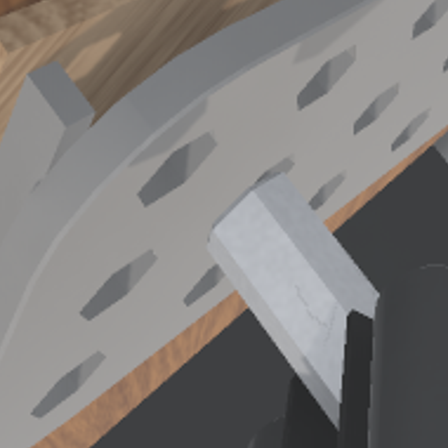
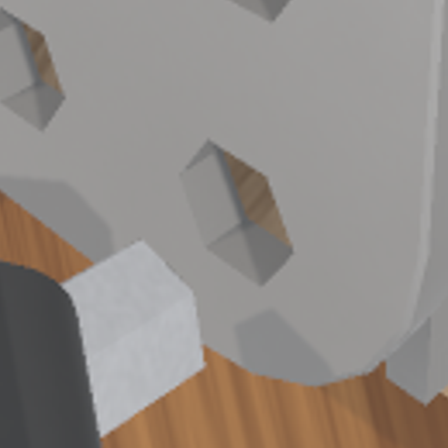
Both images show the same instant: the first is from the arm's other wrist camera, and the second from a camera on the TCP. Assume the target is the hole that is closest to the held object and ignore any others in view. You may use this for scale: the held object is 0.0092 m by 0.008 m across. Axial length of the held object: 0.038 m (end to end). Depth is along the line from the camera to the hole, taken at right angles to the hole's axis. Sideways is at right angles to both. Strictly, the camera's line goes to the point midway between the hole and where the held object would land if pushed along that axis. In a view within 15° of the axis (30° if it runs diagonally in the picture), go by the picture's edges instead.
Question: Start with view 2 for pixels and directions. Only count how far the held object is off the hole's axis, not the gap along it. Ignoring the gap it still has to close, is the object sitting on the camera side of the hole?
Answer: No

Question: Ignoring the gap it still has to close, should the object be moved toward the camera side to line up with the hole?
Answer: Yes

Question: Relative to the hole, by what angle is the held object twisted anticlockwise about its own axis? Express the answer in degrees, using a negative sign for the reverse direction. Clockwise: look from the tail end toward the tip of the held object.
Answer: -13.1

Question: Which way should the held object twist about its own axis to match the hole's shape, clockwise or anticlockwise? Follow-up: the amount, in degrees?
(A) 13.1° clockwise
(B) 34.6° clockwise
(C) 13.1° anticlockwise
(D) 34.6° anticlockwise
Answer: C

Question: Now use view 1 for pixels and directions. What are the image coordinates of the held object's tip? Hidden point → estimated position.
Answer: (241, 204)

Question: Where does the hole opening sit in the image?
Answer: (179, 168)

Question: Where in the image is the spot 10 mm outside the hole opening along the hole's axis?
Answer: (243, 250)

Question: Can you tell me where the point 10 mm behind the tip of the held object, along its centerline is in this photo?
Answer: (309, 295)

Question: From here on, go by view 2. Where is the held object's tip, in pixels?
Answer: (158, 307)

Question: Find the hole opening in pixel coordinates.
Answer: (234, 212)

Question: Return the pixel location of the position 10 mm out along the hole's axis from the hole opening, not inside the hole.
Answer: (138, 279)

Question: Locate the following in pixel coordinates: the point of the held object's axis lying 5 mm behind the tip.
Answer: (107, 339)

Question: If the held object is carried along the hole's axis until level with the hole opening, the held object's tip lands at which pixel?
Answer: (229, 256)

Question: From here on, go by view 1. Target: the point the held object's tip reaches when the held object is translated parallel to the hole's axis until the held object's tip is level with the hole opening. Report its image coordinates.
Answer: (193, 143)

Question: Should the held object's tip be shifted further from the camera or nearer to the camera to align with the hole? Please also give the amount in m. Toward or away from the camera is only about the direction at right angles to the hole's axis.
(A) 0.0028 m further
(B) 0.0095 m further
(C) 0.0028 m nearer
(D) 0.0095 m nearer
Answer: A

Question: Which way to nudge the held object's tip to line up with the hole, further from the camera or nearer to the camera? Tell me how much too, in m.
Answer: Further, 0.0028 m
